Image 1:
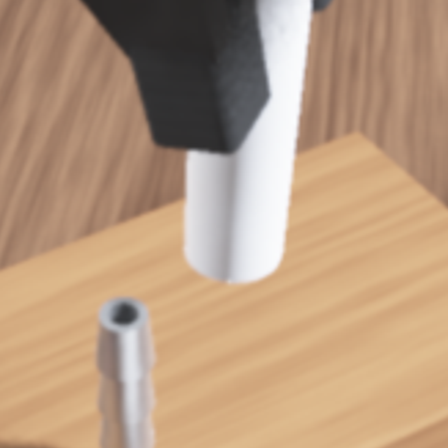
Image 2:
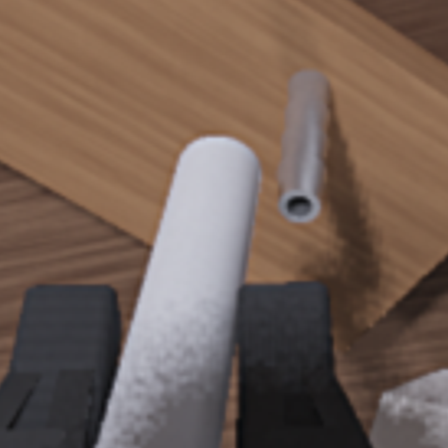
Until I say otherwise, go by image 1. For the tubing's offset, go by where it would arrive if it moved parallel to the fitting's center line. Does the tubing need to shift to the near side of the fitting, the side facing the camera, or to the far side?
near

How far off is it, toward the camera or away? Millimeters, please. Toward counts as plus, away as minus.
-4.8 mm

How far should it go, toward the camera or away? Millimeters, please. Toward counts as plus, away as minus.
+4.8 mm

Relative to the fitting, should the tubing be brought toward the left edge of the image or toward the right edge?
It should be brought toward the left edge.

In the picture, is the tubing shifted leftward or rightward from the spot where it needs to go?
It's shifted rightward.

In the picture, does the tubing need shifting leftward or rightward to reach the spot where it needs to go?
It needs shifting leftward.
